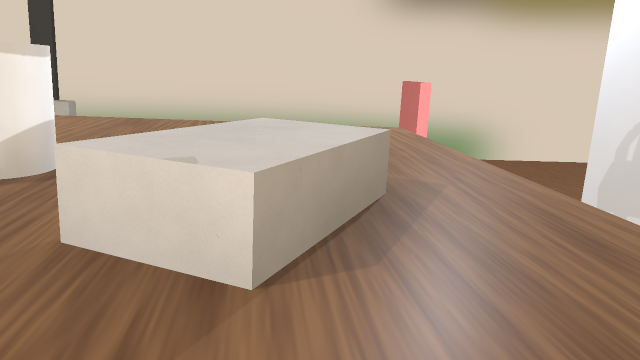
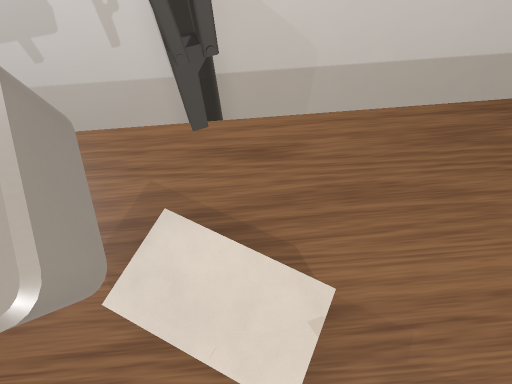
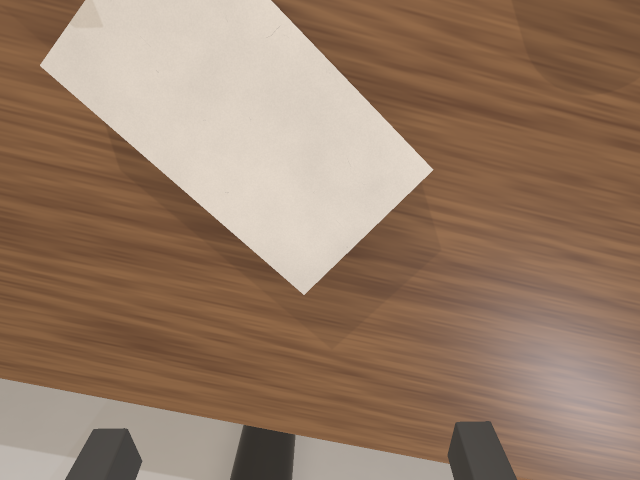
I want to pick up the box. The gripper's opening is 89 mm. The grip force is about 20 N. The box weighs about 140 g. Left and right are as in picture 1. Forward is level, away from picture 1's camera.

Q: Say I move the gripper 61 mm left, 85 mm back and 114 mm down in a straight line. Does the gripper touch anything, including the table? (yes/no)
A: yes
